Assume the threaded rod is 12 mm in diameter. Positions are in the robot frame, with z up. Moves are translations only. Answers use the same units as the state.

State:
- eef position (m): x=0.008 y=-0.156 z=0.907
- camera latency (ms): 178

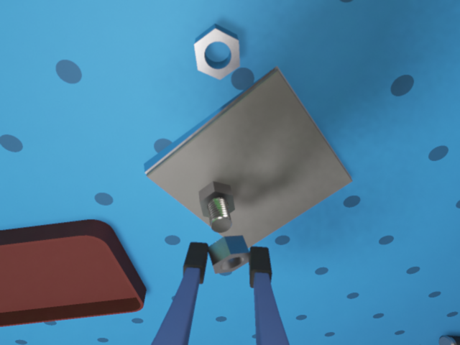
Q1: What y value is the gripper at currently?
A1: -0.156 m
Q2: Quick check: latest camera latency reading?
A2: 178 ms
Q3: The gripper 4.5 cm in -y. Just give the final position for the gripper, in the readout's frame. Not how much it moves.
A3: x=0.008 y=-0.201 z=0.907
